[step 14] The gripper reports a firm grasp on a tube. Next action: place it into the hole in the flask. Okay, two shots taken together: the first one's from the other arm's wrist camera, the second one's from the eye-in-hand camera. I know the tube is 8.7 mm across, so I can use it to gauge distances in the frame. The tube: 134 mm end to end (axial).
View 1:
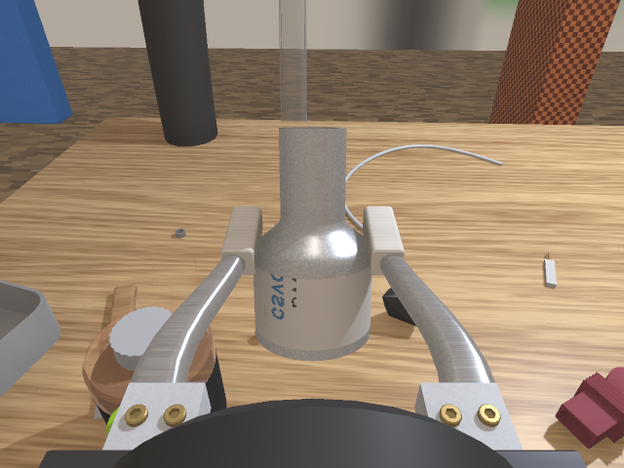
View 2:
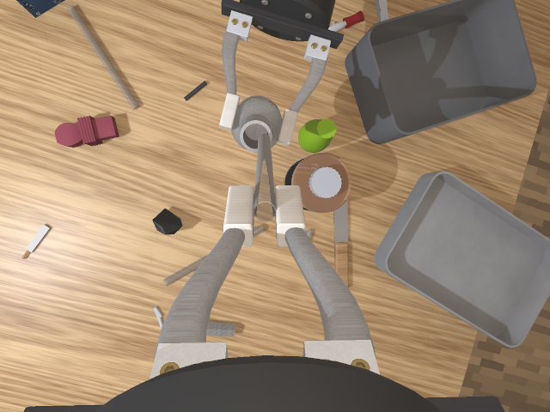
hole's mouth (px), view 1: (312, 127)
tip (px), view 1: (293, 121)
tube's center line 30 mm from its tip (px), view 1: (292, 24)
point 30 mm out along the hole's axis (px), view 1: (312, 31)
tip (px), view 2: (264, 139)
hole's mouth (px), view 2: (255, 136)
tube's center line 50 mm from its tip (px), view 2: (264, 157)
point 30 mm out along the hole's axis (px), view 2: (254, 145)
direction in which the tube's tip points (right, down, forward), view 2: [-0.03, -0.35, 0.94]
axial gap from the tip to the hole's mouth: 2.1 mm
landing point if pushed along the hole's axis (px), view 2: (264, 139)
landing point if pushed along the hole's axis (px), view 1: (294, 127)
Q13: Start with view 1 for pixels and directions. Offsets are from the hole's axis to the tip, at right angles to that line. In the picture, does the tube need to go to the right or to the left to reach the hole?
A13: It needs to go to the right.
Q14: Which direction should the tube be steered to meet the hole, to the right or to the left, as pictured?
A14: It should be steered to the right.
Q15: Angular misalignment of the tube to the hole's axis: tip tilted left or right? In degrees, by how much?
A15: 0 degrees
